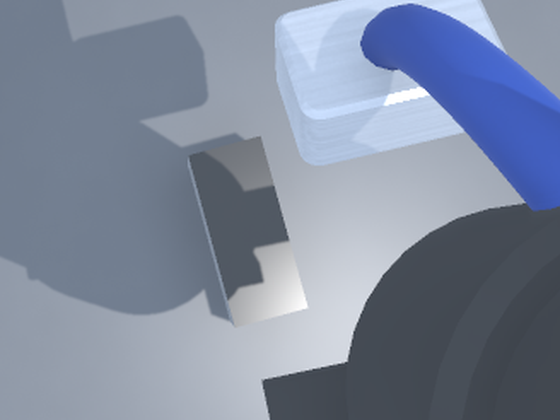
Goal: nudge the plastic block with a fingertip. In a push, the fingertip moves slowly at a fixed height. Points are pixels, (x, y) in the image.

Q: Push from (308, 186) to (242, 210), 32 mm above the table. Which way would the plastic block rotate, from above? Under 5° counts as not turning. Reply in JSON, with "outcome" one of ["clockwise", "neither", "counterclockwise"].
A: {"outcome": "counterclockwise"}
